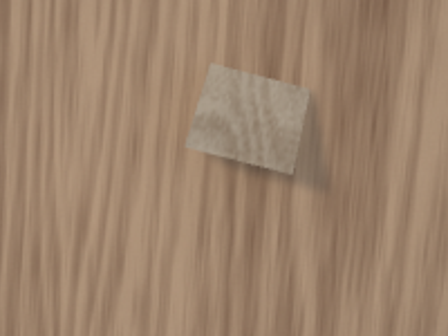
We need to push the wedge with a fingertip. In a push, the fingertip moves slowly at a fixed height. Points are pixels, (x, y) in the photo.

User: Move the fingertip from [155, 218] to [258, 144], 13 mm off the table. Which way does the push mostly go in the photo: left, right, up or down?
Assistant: right

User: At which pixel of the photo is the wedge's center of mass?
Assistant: [247, 128]

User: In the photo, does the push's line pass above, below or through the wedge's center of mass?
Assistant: Below it

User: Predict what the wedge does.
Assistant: It slides, and turns counterclockwise by about 15° (seen from above).
